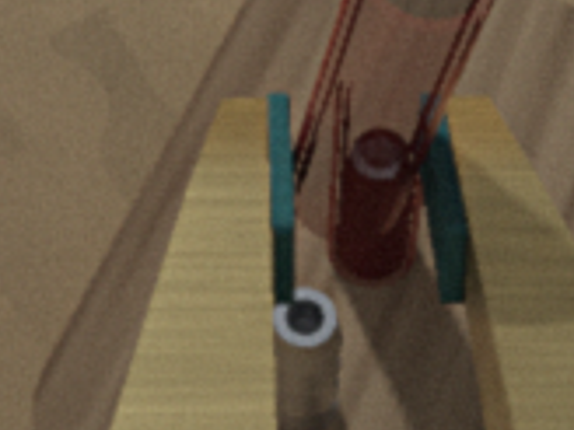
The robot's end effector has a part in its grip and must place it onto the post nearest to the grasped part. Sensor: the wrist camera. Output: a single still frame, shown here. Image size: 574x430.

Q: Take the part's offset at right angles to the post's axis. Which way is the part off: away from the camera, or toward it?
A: toward

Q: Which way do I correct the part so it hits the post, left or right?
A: left

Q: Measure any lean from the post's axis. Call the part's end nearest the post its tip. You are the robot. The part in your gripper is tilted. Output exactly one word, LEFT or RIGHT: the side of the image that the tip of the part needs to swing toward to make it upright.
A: RIGHT

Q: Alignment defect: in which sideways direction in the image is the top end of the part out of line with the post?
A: Right

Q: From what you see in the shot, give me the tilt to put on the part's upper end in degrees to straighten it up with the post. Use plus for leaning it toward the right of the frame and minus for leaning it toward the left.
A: -9°
